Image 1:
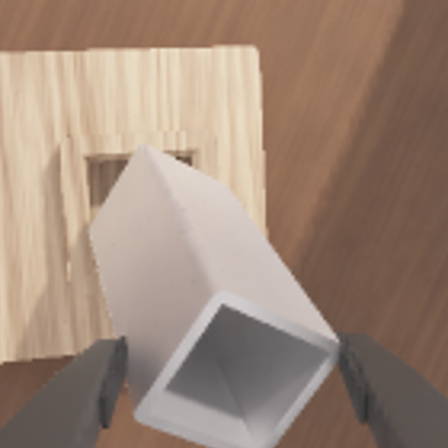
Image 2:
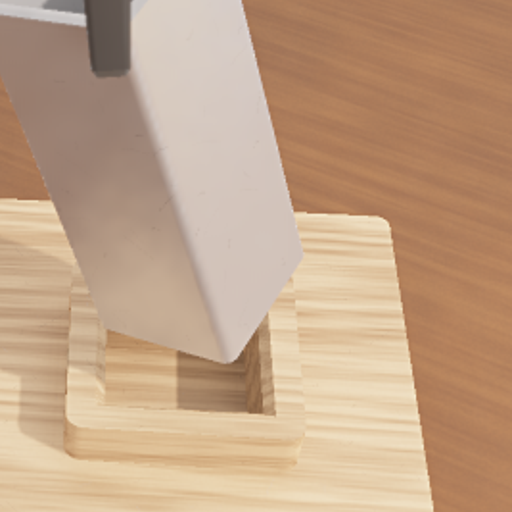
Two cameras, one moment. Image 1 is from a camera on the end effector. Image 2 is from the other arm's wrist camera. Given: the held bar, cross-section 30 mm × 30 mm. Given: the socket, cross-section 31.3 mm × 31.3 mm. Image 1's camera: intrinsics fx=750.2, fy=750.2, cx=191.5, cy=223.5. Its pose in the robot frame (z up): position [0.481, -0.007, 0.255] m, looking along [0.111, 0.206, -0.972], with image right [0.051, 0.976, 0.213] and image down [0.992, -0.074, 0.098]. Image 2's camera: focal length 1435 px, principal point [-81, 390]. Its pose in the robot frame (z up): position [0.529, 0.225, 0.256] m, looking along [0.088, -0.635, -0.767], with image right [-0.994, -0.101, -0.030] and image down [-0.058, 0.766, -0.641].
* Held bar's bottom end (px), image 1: [160, 211]
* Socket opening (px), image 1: [144, 211]
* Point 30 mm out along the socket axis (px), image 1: [161, 221]
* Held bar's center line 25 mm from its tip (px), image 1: [179, 252]
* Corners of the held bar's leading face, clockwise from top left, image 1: [141, 140], [233, 189], [177, 275], [85, 233]
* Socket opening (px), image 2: [183, 343]
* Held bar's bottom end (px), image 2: [201, 289]
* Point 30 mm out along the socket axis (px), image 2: [201, 237]
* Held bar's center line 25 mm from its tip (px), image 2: [171, 197]
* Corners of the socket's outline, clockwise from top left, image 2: [107, 284], [257, 292], [265, 407], [105, 398]
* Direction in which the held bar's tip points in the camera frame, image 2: [0.36, 0.62, 0.70]
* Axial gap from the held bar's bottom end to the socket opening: 18.0 mm
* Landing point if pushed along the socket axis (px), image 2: [191, 350]
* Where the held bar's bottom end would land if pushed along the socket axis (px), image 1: [149, 206]

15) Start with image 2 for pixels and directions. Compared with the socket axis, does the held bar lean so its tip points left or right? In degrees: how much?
19° right

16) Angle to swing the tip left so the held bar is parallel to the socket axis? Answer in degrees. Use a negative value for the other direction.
19

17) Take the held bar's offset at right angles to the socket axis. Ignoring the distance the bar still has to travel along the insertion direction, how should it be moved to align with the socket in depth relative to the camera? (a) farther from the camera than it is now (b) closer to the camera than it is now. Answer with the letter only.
a

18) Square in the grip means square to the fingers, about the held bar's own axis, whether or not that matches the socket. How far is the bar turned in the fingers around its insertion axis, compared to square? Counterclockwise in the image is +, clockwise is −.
-35°

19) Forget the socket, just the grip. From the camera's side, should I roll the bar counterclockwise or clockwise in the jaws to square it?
counterclockwise

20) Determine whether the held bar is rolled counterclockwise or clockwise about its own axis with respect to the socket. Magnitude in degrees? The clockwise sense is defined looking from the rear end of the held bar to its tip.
31° clockwise

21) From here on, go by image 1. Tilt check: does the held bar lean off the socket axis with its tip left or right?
Left
